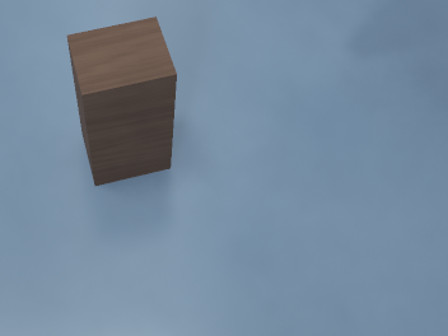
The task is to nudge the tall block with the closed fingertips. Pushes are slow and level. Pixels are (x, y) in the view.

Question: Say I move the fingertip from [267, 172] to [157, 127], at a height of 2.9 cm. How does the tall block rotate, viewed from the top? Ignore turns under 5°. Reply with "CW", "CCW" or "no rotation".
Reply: no rotation
